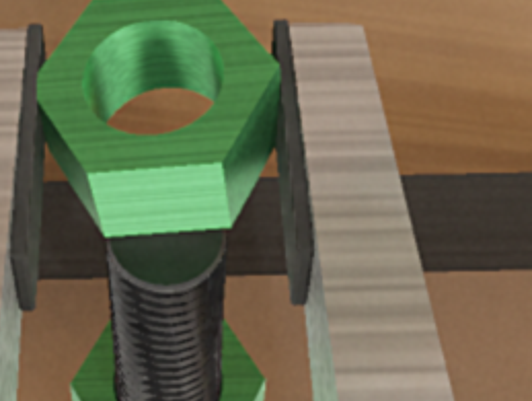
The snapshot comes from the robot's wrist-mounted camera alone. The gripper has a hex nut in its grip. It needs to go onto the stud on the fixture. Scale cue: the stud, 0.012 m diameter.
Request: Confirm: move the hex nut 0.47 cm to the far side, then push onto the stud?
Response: Not yet. That move goes the wrong way. Tilt the hex nut's tail end 6 deg right, pivoting on its leading end. Move the hex nut 0.47 cm to the near side. Then push it straight on.
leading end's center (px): (166, 142)
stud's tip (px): (165, 233)
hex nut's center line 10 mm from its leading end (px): (153, 76)
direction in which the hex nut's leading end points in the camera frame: [0.11, 0.70, 0.71]
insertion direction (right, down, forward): [0.01, 0.71, 0.71]
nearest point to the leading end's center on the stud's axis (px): (165, 185)
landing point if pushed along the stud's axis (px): (166, 190)
